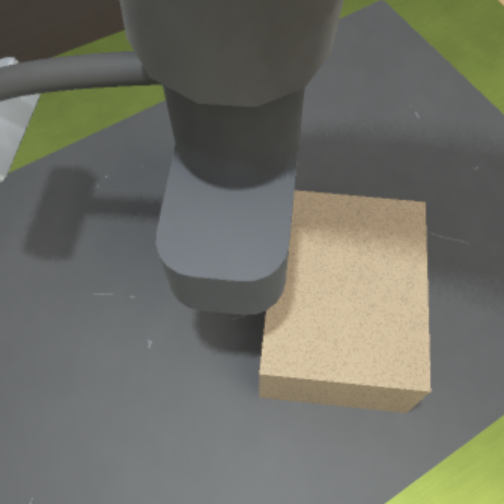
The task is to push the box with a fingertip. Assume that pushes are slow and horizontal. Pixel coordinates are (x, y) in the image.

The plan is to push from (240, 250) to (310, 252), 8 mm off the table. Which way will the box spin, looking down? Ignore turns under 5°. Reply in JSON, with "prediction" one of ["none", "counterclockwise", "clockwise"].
{"prediction": "clockwise"}
